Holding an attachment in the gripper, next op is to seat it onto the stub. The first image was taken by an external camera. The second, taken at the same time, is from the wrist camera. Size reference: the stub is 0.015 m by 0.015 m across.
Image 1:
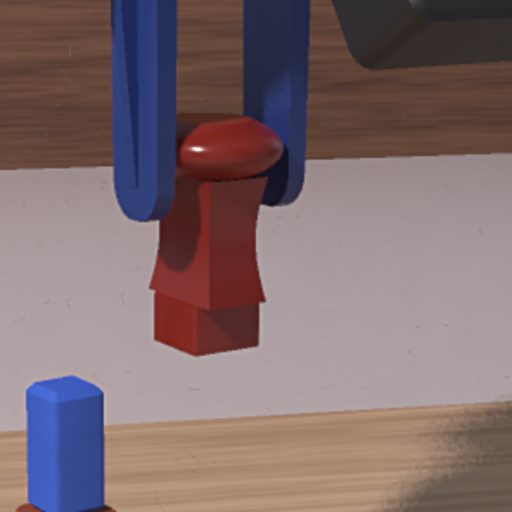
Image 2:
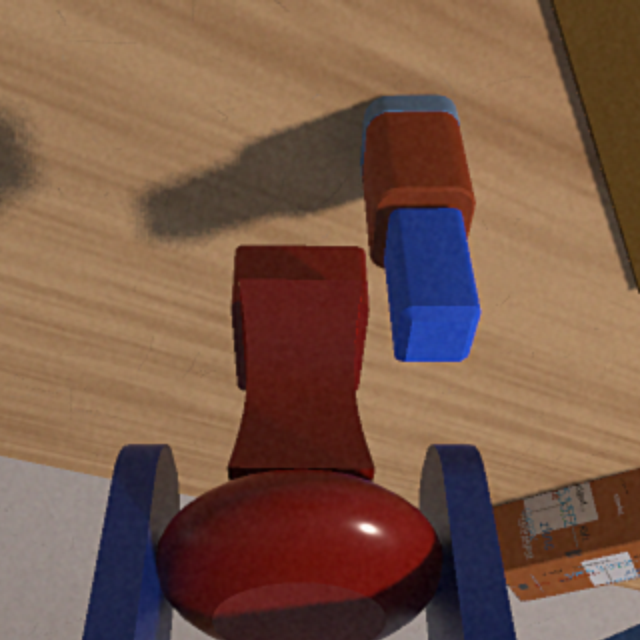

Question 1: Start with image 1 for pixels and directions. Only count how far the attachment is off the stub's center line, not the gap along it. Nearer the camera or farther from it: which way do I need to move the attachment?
Farther from it.

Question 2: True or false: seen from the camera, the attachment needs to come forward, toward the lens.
False

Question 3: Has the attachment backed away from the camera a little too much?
No

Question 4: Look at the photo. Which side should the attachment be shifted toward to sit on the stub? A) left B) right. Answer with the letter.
A

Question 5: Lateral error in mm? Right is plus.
34.5 mm

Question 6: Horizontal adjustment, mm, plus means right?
-34.5 mm
